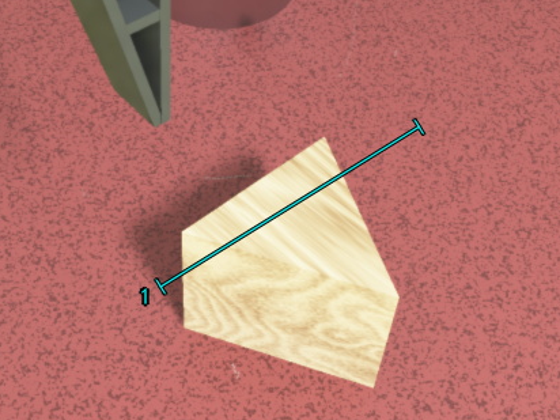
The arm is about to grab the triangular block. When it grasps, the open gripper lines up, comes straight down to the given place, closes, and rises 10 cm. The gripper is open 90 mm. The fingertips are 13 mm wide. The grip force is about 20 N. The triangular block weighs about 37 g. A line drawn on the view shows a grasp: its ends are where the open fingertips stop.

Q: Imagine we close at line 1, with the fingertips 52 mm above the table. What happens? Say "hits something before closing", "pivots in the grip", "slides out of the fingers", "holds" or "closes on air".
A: closes on air
